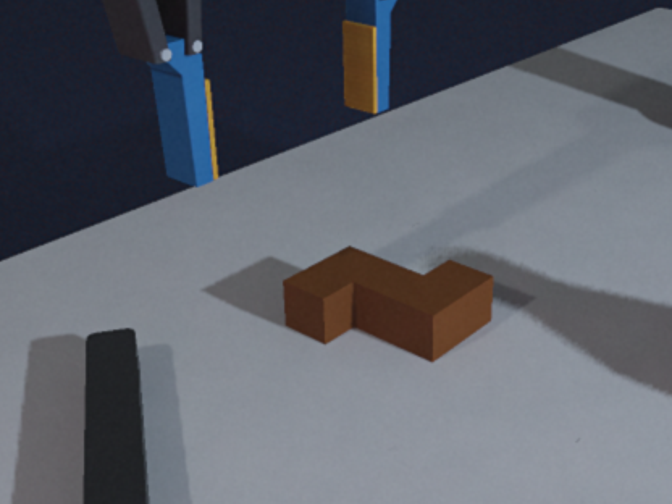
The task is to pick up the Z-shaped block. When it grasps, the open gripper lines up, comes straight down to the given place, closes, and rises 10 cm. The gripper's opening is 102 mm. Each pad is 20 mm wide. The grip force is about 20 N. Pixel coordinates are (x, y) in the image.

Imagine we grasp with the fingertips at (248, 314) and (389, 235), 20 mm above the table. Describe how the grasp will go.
It's held firmly, and lifts cleanly.
